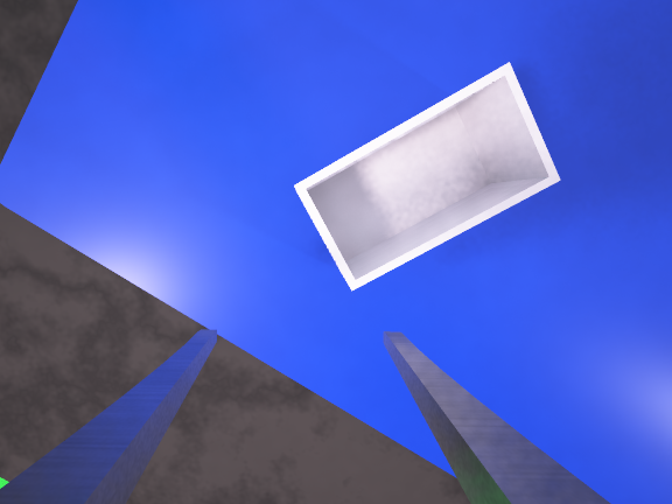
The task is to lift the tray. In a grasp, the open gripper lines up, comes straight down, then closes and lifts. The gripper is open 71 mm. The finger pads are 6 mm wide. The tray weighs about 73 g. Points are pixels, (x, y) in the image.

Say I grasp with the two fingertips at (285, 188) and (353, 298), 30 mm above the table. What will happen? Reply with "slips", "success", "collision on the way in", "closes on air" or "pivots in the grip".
slips
